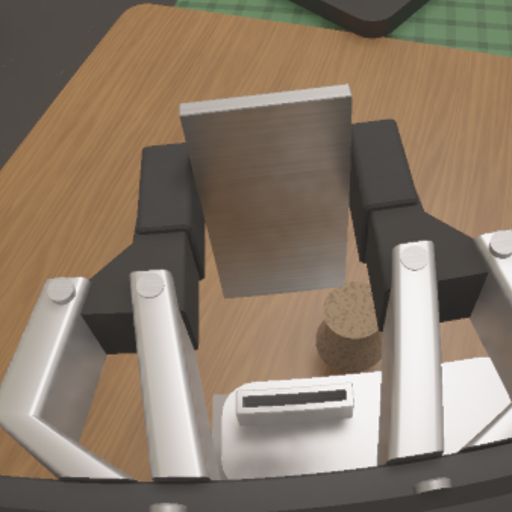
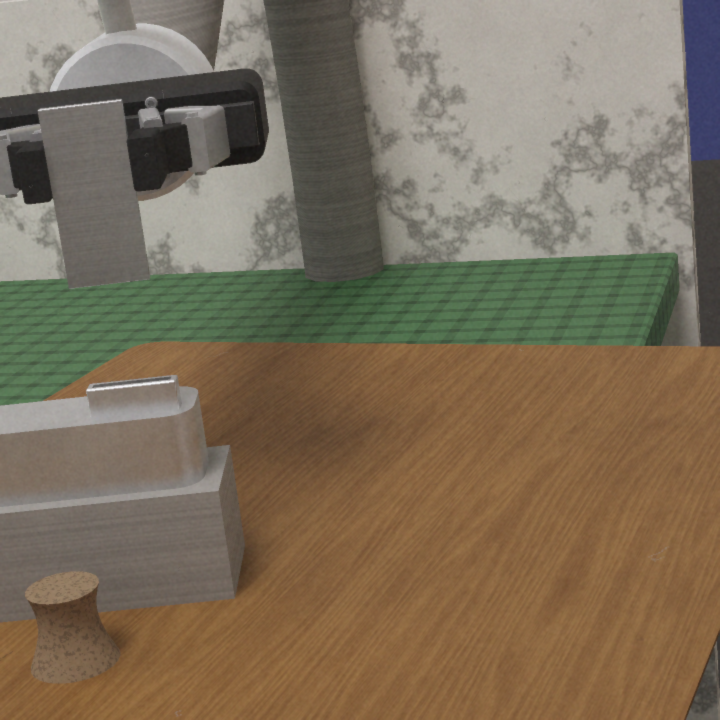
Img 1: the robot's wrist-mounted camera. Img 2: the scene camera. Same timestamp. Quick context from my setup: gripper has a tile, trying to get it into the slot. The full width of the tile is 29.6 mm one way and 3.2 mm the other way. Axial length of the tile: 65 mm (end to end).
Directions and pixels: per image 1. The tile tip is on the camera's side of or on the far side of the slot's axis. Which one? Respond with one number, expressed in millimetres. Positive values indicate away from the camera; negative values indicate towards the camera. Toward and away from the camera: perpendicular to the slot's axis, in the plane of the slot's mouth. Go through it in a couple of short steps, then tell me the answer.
Image 1: bottom at (284, 288), slot at (294, 398)
Image 2: bottom at (109, 283), slot at (131, 382)
Let g be the gap along the axis, d the offset away from image 1's camera, and s the offset to the right in image 1
s ≈ -0.4 mm
In image 1 it looks 27.8 mm out along the axis: 0.33 g + 0.94 d = 27.8
In image 2 it looks 37.0 mm out along the axis: 0.96 g - 0.28 d + 0.05 s = 37.0
Solving: g = 42.8 mm, d = 14.5 mm
=> 14.5
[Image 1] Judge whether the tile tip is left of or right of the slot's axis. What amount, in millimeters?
0.4 mm left
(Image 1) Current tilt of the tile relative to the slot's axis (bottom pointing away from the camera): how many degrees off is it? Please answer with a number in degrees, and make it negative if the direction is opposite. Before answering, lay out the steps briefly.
If it were straight, the tile would be seen about 29° from end-on
It's seen about 29° from end-on
Its back end leans 29 - 29 = 0°
=> 0
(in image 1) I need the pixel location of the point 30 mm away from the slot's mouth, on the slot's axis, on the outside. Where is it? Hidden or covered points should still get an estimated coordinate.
(291, 360)
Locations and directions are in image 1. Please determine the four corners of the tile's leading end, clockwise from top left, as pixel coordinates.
(224, 288), (342, 275), (344, 286), (224, 299)
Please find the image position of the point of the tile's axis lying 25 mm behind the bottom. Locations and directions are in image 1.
(278, 232)
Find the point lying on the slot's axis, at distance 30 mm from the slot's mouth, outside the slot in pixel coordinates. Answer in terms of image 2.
(119, 306)
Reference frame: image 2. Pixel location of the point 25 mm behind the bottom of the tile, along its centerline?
(98, 216)
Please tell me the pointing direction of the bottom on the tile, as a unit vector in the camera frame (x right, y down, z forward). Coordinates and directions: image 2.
[0.11, 0.95, 0.29]
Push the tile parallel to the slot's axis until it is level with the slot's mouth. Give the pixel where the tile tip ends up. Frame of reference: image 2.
(128, 393)
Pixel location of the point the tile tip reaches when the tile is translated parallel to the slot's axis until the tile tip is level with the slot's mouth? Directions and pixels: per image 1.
(289, 355)
